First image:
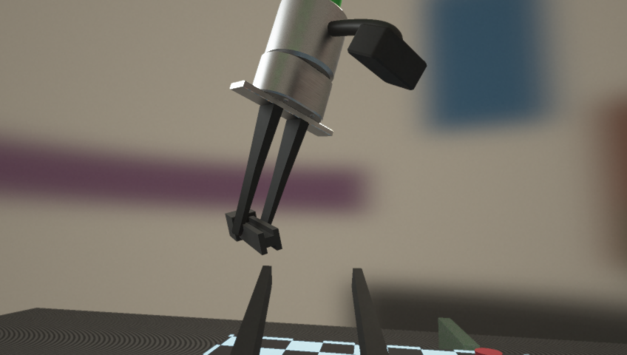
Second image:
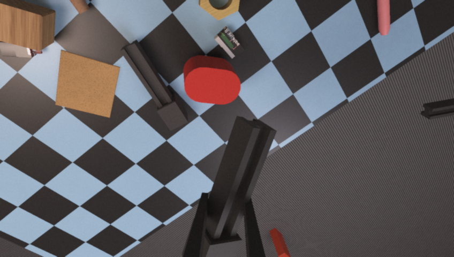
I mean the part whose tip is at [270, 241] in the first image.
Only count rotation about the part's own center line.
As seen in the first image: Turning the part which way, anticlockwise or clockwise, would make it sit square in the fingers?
Clockwise

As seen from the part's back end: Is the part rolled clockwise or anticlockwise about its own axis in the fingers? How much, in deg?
32° clockwise

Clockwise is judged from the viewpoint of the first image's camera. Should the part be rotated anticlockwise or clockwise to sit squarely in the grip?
Clockwise
